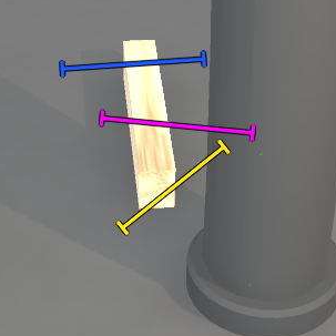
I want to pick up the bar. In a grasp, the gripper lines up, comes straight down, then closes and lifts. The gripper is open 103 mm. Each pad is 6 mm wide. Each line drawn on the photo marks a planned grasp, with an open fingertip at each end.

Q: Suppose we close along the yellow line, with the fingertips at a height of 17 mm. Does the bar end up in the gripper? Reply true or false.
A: false
